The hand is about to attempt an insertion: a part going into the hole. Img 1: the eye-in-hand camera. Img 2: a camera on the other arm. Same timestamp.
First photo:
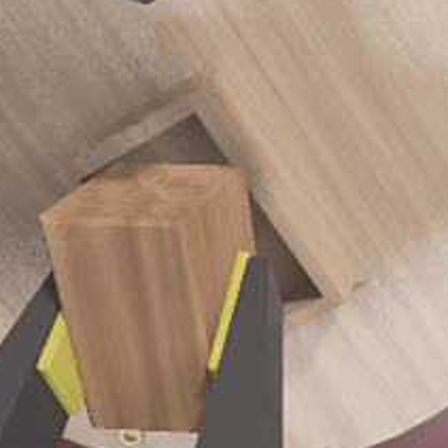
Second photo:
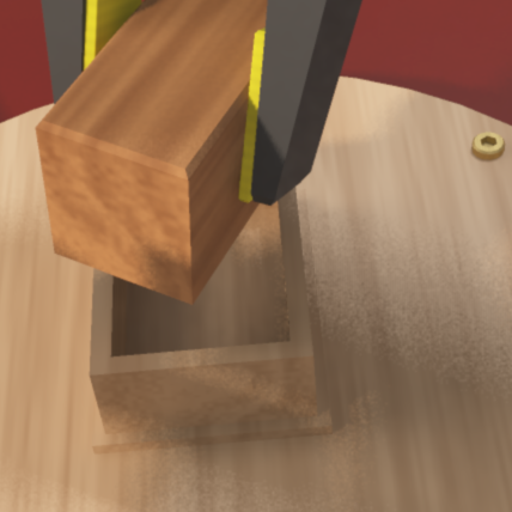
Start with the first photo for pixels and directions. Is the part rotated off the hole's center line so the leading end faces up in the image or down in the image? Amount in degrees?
1° up

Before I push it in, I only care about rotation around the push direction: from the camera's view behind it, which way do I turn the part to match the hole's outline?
Counterclockwise

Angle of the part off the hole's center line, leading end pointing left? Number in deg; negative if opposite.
-5

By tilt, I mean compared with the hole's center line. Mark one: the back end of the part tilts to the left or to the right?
left

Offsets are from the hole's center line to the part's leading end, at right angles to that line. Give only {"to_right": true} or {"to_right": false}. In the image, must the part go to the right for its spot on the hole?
{"to_right": false}

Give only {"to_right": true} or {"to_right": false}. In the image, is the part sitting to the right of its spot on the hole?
{"to_right": true}

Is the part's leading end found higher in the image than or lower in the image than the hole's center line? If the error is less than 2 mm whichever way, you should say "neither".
neither

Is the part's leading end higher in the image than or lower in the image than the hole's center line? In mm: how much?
0.6 mm lower
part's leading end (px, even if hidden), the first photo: (198, 263)
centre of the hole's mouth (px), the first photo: (204, 240)
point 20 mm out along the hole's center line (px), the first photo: (169, 285)
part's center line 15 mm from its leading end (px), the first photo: (163, 301)
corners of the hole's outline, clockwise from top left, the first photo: (78, 180), (194, 112), (324, 297), (213, 353)
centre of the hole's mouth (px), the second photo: (197, 246)
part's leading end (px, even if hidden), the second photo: (183, 198)
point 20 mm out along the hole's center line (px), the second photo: (181, 150)
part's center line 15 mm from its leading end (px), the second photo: (180, 122)
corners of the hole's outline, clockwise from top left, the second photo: (115, 164), (272, 149), (290, 341), (110, 357)
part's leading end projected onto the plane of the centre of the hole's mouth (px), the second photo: (190, 241)
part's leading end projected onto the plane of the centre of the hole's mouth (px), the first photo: (213, 243)

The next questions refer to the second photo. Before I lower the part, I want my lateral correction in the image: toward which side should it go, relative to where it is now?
The right.

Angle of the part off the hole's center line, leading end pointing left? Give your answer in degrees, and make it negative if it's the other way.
+5
